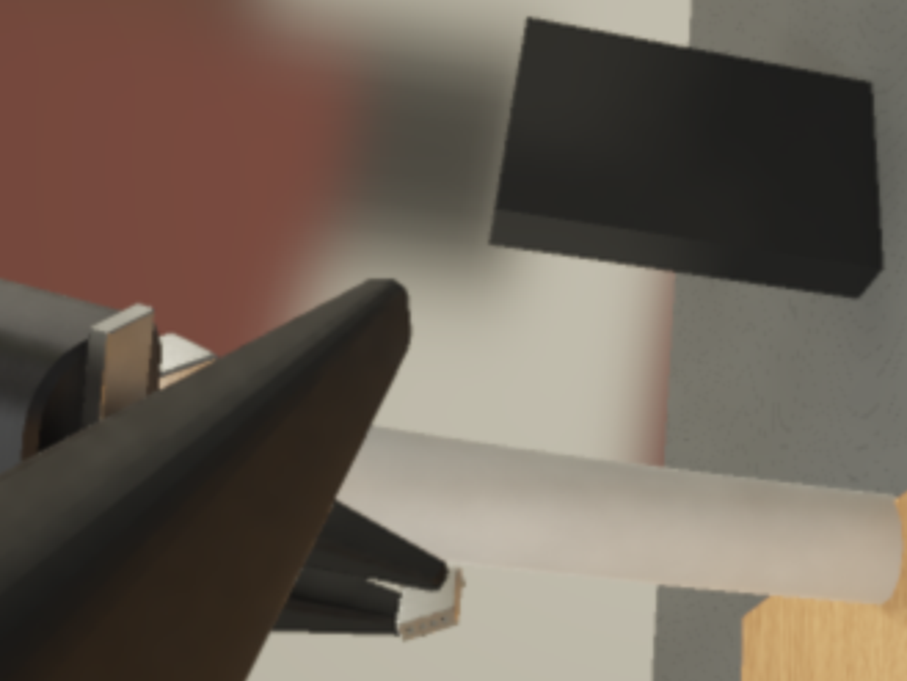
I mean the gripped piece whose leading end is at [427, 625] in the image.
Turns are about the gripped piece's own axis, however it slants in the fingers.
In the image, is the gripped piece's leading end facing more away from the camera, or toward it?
Toward
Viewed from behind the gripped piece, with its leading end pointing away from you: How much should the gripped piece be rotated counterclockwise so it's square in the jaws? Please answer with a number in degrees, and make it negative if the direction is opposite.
24
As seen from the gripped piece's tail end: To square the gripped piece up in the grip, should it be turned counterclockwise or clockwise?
Counterclockwise
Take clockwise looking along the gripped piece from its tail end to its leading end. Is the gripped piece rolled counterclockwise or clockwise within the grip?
Clockwise
